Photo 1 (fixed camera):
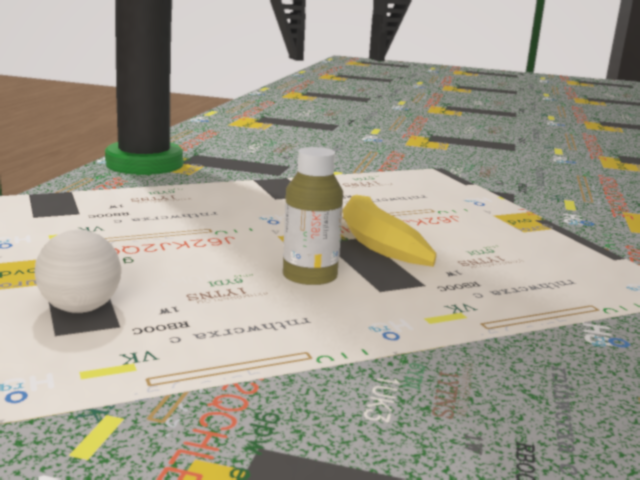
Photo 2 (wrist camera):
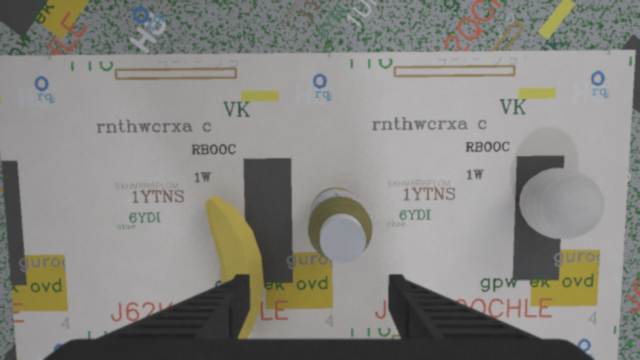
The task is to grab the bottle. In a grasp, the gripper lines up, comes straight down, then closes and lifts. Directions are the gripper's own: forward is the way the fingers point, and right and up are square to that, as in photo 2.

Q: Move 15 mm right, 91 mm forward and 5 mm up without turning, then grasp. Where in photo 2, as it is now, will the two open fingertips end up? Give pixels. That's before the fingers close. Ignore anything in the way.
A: (297, 233) and (385, 233)

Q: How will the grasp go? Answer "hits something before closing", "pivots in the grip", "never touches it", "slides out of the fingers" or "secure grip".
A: secure grip
